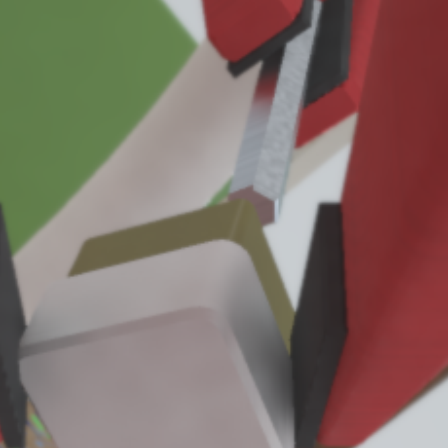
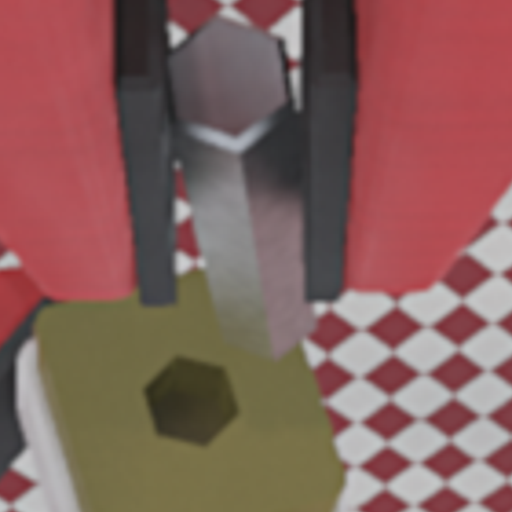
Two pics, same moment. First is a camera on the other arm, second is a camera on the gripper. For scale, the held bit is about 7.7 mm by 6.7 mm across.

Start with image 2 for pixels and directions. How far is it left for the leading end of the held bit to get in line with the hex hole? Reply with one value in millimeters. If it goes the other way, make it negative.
4

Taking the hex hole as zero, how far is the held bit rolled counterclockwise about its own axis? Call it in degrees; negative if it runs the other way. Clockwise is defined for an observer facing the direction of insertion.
-9

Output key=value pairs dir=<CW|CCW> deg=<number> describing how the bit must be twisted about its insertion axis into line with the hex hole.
dir=CCW deg=9

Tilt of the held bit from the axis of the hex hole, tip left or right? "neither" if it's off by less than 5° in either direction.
Right

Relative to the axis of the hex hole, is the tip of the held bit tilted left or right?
Right

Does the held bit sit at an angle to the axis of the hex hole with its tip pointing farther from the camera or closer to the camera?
Farther

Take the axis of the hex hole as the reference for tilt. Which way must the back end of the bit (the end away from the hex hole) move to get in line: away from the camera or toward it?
Away from the camera
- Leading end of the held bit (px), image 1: x=252, y=210
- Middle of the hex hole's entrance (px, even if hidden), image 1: x=194, y=293
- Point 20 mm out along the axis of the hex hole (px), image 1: x=224, y=206
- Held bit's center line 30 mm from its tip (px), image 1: x=284, y=76
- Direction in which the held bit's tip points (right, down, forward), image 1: [-0.19, 0.79, -0.58]
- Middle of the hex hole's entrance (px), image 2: x=191, y=401
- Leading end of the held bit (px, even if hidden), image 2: x=266, y=310
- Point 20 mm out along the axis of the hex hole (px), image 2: x=207, y=318
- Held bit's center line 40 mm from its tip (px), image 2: x=234, y=123
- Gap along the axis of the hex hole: 24 mm
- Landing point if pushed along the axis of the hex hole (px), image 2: x=239, y=411
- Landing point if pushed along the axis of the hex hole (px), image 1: x=219, y=314
